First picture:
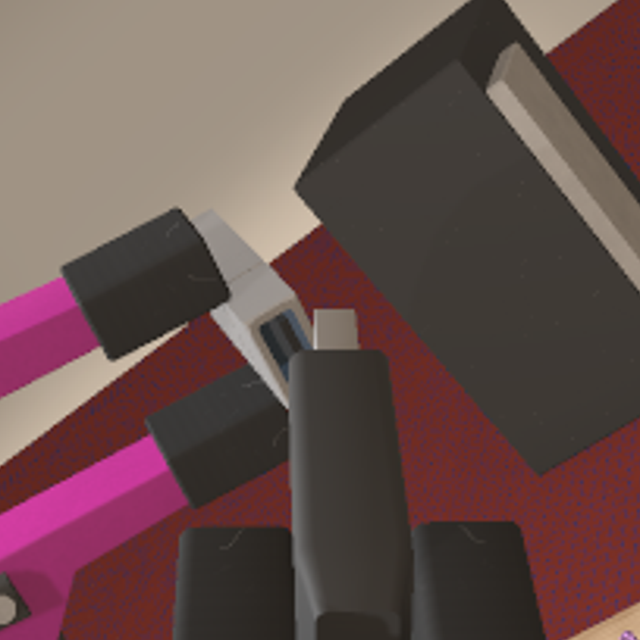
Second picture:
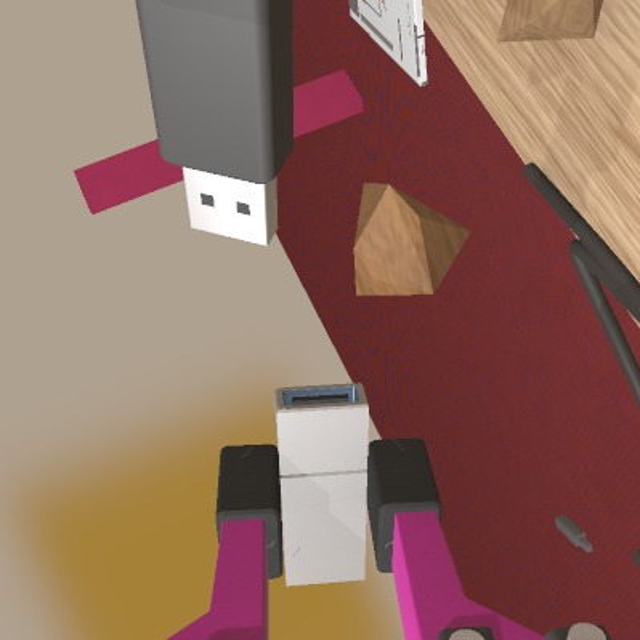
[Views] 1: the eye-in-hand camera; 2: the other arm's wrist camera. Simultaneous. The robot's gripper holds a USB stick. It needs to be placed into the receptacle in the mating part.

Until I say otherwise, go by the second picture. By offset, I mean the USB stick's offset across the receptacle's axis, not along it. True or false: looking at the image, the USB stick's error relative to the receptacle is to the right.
False
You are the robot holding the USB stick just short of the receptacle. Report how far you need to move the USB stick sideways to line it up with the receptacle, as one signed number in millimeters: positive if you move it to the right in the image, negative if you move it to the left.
+12 mm
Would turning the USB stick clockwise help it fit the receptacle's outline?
No.
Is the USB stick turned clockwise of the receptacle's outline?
Yes.
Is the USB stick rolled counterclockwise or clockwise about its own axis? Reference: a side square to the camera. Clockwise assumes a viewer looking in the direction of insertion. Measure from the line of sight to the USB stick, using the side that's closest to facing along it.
clockwise
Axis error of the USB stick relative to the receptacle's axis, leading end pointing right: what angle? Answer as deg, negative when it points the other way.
-1
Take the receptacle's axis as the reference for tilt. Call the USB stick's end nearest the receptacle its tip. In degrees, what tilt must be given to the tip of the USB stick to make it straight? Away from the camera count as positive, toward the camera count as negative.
-19°
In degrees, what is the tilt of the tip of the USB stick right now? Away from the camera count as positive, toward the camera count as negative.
+19°
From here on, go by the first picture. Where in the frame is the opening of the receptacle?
x=295, y=356
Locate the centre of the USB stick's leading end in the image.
x=334, y=357
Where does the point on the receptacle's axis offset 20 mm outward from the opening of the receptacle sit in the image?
x=347, y=415
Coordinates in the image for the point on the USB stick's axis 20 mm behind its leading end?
x=341, y=457
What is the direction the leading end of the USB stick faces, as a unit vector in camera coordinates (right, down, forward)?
[-0.07, -0.62, 0.78]
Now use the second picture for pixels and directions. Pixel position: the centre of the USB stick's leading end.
x=234, y=228
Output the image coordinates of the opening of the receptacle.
x=320, y=396
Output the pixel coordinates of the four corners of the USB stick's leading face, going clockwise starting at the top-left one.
x=202, y=210, x=278, y=228, x=267, y=247, x=189, y=228
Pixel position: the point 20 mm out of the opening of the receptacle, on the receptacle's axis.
x=318, y=282
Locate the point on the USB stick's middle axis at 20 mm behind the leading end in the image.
x=223, y=96
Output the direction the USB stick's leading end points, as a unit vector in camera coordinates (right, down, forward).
[-0.03, 0.57, 0.82]
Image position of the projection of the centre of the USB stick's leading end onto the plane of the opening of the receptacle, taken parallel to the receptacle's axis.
x=247, y=398
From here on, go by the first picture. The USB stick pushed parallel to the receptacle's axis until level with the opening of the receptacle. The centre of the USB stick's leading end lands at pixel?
x=257, y=276
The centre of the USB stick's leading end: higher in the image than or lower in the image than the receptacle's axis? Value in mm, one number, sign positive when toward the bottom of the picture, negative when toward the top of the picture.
-11
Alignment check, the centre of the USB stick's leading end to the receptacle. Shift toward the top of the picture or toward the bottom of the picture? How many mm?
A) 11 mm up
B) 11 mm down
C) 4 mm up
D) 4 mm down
B
